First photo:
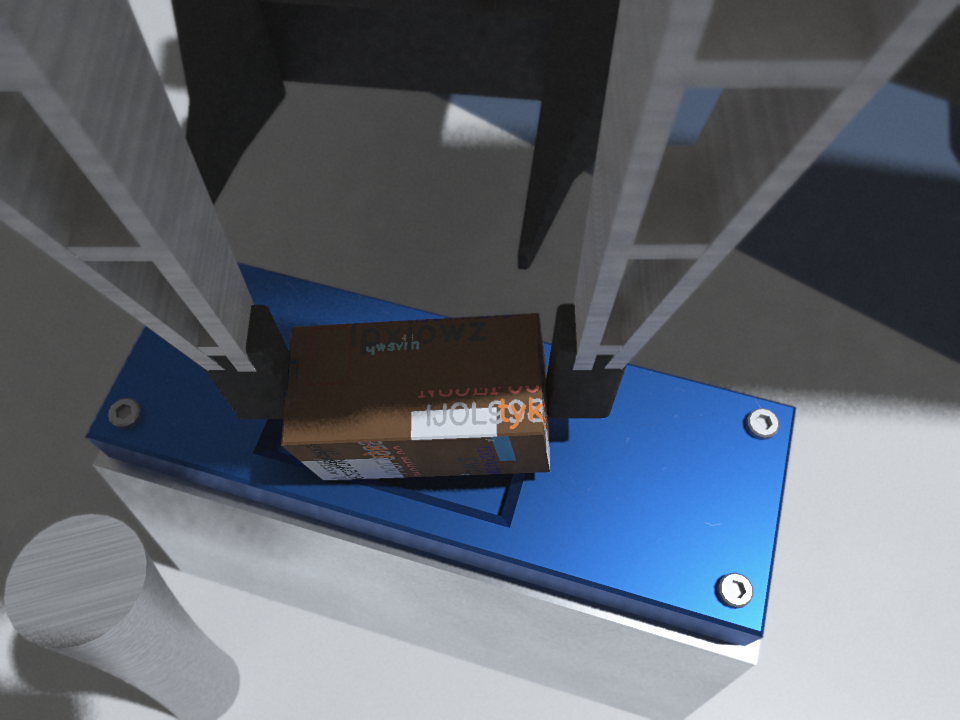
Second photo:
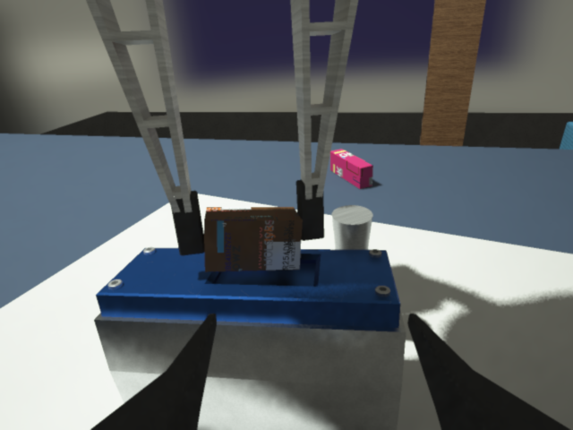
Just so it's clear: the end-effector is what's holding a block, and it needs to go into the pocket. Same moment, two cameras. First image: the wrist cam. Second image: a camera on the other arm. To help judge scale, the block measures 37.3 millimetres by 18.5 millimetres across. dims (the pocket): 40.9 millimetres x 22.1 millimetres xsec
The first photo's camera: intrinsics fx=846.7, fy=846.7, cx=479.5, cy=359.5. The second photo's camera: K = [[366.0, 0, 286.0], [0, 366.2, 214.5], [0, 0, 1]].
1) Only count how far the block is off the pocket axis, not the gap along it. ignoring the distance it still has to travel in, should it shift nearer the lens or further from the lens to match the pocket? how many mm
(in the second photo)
nearer the lens, 1.5 mm

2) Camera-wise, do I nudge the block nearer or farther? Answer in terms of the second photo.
nearer

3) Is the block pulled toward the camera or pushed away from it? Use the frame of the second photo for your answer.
pushed

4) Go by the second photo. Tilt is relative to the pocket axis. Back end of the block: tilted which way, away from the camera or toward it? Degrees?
Away from the camera, 4°

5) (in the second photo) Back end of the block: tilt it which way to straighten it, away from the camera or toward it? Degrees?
Toward the camera, 4°

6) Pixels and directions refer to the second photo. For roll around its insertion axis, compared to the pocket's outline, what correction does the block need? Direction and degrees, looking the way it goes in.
Clockwise 17°

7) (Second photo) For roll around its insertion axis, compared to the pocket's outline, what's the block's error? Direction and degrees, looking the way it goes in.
Counterclockwise 17°

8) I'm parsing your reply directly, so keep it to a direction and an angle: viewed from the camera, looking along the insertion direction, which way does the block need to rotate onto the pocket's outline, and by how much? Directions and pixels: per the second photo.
clockwise 17°

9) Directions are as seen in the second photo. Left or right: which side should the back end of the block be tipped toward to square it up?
Left

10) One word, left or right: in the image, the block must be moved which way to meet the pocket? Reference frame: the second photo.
right

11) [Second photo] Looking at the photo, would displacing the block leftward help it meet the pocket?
No

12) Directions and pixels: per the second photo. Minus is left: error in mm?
-5.8 mm
